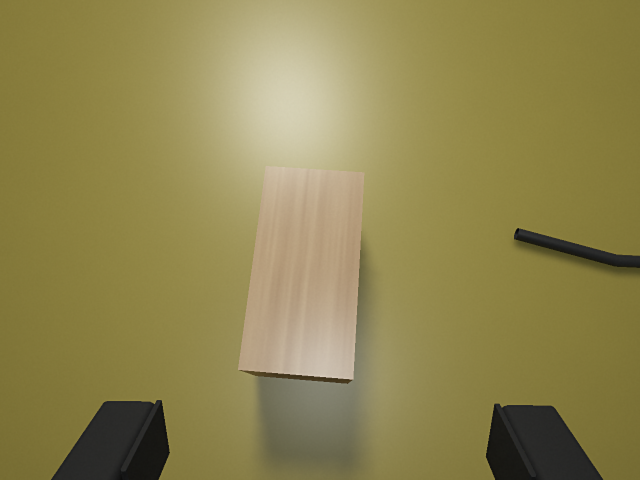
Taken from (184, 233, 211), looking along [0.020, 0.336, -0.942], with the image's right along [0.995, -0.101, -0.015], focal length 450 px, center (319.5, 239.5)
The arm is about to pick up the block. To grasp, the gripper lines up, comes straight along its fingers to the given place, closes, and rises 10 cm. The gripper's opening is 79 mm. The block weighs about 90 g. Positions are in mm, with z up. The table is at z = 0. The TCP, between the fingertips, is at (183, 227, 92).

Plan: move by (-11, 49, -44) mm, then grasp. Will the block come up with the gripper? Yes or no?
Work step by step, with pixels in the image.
Open fingertips: (178, 282) and (390, 283)
Their height above the table: 48 mm
Way in: clear.
The fingers overlap it by 2 mm from their tips.
Width at the pads: 41 mm
Once gripped, the pads press on it about 10° from head-on.
Weight: about 90 g
Center of mass: (308, 278)
The pads can hold that.
Answer: Yes

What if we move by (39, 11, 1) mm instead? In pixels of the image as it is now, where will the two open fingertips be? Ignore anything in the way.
(318, 363) and (632, 365)
